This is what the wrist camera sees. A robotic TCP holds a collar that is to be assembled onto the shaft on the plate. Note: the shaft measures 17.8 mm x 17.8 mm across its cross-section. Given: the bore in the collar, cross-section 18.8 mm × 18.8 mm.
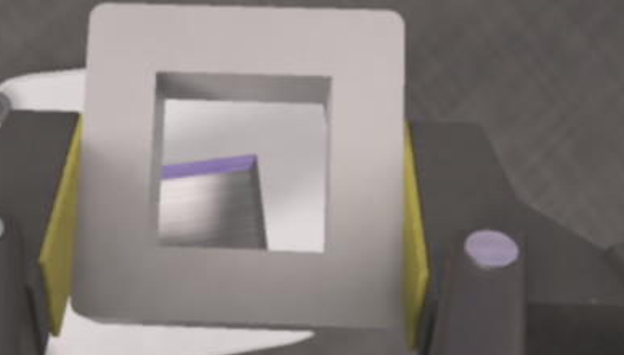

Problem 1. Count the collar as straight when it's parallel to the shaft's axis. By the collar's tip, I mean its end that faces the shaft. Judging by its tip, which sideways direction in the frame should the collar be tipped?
Left

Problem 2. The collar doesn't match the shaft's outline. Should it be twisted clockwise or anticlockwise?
anticlockwise

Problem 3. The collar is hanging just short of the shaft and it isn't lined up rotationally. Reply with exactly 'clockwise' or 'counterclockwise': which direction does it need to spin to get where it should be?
counterclockwise

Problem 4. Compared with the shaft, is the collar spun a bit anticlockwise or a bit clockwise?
clockwise

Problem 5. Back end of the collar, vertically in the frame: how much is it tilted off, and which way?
12°, up

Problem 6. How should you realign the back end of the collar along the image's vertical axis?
Tilt it down

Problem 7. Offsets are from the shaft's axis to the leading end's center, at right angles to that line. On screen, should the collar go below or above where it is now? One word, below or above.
below

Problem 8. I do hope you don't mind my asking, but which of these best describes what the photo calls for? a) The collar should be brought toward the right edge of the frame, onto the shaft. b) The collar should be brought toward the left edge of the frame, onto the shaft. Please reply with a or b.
b
